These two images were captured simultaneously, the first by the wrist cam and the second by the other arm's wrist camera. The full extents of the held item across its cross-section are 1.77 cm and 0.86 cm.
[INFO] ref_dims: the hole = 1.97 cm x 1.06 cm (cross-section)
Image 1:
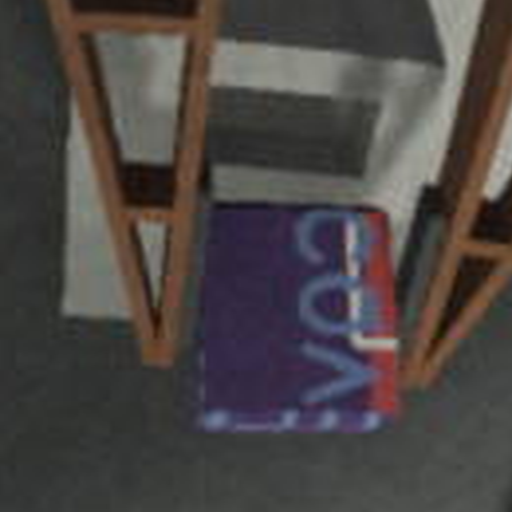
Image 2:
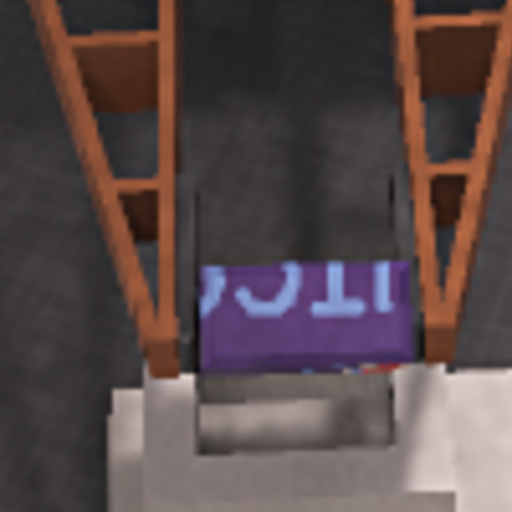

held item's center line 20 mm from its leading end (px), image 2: [307, 314]
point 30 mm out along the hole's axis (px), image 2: [284, 215]
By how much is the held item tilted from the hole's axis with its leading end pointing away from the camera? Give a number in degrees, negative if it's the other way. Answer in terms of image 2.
33
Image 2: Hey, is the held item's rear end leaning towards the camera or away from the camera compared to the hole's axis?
towards
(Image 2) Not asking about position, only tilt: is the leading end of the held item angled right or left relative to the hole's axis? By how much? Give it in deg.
left, 4°
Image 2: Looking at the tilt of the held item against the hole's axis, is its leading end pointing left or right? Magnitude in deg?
left, 4°
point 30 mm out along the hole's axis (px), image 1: [297, 344]
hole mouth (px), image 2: [294, 406]
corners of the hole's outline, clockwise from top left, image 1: [183, 82], [383, 102], [363, 179], [174, 162]
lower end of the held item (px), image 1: [286, 211]
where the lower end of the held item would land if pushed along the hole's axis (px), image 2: [295, 404]
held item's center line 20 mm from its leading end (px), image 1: [295, 417]
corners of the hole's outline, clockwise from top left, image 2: [195, 367], [390, 357], [397, 446], [196, 456]
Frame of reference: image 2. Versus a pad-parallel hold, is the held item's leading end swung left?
yes
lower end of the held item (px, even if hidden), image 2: [291, 329]
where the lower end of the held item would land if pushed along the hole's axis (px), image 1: [277, 129]
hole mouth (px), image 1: [277, 131]
